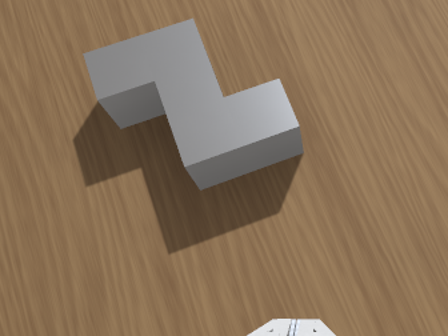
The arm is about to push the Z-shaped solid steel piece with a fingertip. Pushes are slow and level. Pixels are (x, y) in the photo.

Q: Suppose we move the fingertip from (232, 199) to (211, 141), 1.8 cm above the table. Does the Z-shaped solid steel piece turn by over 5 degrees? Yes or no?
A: No
